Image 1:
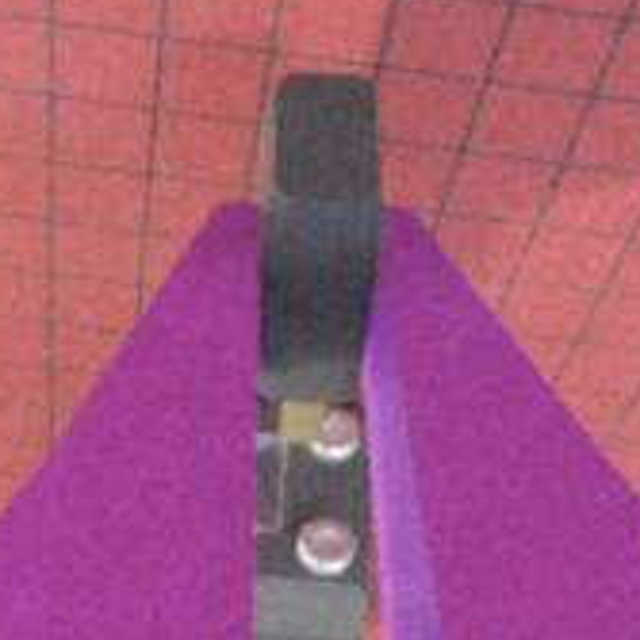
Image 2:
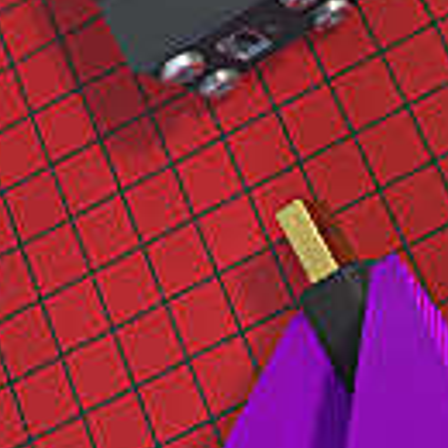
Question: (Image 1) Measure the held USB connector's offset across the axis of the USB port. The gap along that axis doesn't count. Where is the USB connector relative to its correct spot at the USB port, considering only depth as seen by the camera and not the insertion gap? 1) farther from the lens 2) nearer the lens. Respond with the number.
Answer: 2
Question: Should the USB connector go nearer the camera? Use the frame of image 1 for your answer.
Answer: No
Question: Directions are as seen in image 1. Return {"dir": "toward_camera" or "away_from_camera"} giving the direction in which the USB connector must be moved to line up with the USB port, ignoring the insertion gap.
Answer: {"dir": "away_from_camera"}
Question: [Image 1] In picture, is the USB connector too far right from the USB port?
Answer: Yes
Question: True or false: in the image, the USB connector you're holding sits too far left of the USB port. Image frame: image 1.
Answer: False
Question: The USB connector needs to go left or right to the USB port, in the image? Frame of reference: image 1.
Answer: Left
